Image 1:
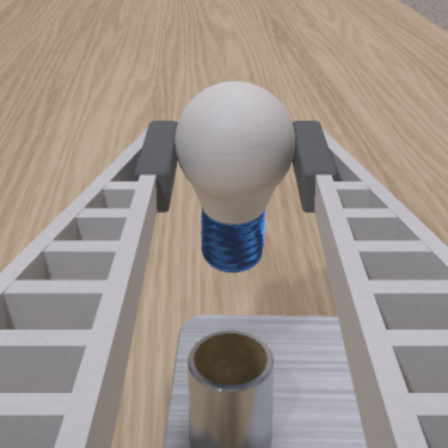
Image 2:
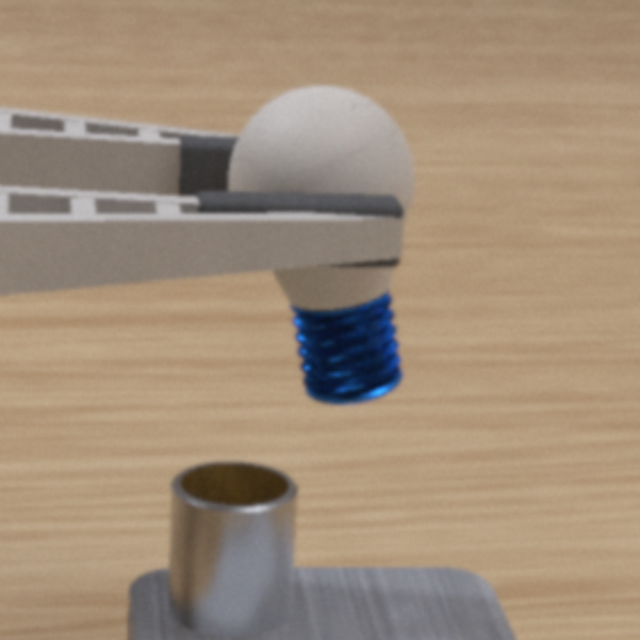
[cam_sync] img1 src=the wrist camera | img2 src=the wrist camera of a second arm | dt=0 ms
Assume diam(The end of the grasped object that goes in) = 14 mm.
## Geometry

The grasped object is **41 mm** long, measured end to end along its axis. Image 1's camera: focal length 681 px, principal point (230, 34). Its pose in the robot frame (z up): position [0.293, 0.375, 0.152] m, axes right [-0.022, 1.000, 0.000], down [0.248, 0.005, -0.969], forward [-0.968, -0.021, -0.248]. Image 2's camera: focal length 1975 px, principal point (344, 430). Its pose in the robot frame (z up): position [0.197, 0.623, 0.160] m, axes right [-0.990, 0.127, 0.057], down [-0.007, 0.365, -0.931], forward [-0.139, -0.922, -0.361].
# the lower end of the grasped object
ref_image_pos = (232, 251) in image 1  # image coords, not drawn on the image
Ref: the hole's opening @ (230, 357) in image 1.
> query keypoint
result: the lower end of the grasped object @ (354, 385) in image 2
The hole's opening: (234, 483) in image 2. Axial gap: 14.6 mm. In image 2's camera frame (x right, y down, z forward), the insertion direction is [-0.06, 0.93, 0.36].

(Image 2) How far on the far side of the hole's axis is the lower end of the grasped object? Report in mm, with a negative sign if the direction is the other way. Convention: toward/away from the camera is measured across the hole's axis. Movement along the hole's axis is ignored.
1.9

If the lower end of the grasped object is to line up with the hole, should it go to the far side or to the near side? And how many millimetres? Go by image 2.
1.9 mm to the near side

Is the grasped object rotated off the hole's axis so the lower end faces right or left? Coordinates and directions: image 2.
Right

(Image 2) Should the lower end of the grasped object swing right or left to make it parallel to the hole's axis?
Left

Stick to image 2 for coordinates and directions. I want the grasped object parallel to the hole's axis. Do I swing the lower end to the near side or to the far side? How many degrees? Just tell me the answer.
3° to the near side

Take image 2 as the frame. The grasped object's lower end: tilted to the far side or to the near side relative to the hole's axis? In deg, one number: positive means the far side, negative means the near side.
3
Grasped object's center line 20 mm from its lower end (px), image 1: (234, 178)
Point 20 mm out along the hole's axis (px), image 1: (230, 271)
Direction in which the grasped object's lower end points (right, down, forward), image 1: [-0.02, 0.90, 0.44]
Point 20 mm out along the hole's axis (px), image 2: (240, 346)
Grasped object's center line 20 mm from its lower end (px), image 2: (332, 248)
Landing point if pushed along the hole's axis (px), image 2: (348, 484)
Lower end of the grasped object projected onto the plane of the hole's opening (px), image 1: (232, 308)

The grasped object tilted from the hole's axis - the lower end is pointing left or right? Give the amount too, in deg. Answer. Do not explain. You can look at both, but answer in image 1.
1° left

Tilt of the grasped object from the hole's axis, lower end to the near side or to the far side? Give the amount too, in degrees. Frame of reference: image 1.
12° to the far side
